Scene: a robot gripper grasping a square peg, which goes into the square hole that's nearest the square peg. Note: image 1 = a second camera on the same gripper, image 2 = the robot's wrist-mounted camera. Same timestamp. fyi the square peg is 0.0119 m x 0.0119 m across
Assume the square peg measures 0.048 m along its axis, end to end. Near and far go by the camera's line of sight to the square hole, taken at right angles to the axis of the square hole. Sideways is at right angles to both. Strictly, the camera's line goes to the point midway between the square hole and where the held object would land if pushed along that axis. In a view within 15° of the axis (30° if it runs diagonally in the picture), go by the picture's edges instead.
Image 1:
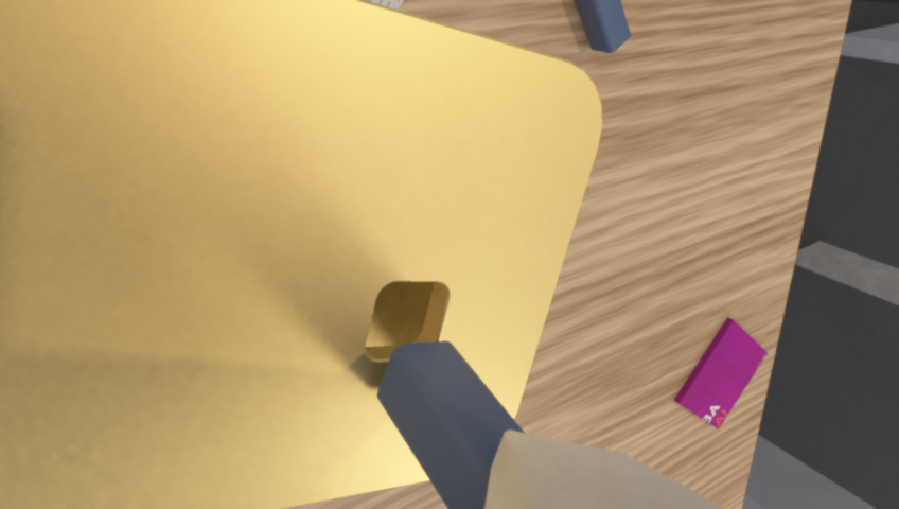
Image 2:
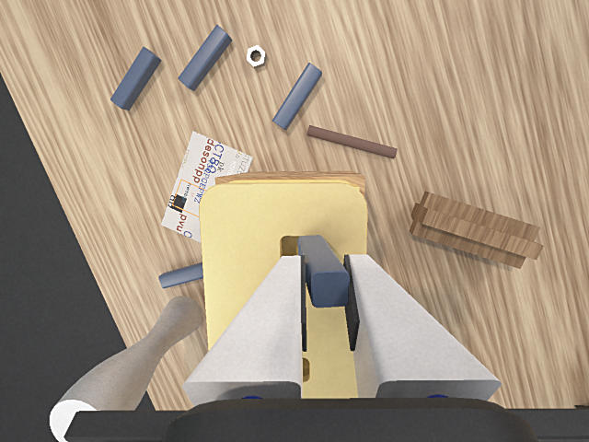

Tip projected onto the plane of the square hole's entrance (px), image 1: (407, 363)
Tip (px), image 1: (414, 369)
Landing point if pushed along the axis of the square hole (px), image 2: (311, 246)

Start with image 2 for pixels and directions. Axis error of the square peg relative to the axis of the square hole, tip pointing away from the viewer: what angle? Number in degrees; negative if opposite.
4

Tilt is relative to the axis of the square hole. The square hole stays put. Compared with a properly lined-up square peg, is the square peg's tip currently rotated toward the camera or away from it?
The tip is rotated 4° away from the camera.
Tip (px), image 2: (310, 247)

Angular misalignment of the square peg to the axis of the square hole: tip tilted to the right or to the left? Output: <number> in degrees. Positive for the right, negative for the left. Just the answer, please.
-10
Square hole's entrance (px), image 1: (408, 321)
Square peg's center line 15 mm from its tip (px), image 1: (461, 434)
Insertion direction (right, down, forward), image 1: [-0.55, -0.36, 0.76]

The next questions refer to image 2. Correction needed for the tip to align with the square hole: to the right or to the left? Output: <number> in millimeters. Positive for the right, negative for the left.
-7

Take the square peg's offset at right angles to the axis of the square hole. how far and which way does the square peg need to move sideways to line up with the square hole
7 mm left
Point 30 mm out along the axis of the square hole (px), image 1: (526, 422)
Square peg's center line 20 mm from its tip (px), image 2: (317, 261)
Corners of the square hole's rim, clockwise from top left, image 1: (381, 282), (452, 283), (433, 357), (362, 361)
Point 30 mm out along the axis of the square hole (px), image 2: (285, 273)
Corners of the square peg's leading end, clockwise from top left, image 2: (297, 235), (323, 234), (323, 259), (298, 260)

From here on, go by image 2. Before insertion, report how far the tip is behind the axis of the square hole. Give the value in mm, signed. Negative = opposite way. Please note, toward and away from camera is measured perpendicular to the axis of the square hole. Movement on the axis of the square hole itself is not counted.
-4

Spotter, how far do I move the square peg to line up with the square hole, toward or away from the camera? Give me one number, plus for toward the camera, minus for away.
-4 mm
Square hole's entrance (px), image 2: (294, 250)

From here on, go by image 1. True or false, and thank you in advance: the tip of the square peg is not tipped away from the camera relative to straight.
True

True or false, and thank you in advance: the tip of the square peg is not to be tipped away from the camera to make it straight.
False
